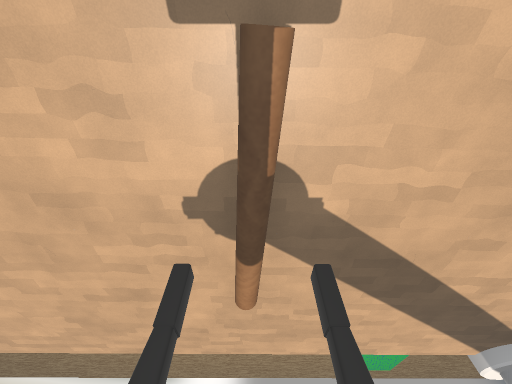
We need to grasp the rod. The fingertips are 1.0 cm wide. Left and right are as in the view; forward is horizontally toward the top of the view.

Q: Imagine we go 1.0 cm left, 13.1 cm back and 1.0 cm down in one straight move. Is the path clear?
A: Yes.
